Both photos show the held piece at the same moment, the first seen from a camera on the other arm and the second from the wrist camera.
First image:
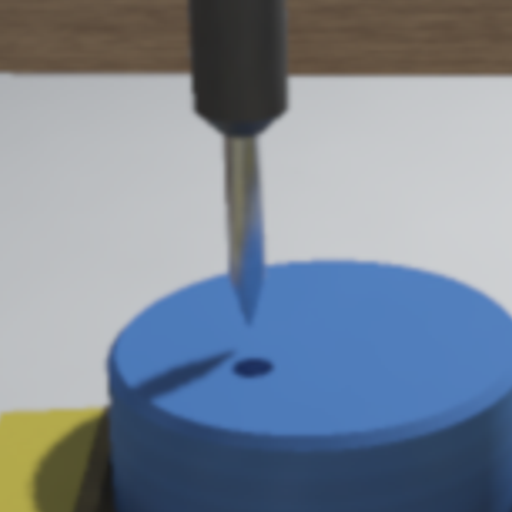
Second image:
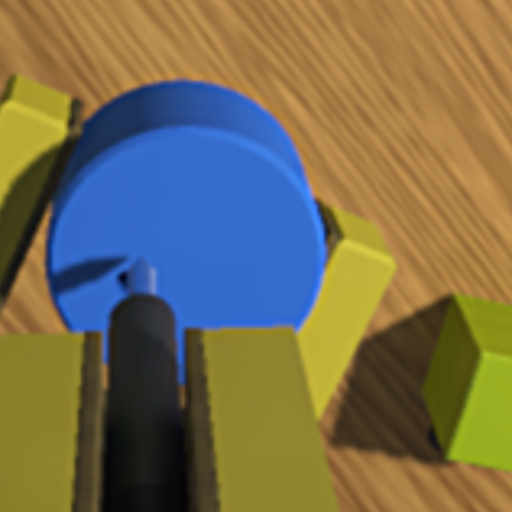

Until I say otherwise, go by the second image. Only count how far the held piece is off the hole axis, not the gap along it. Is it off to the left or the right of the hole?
right
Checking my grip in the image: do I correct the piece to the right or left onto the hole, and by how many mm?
Left, 1 mm
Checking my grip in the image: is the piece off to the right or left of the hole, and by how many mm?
Right, 1 mm
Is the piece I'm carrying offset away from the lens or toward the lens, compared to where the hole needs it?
It's offset toward the lens.
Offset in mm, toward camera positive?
4 mm
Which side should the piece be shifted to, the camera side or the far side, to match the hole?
The far side, 4 mm.
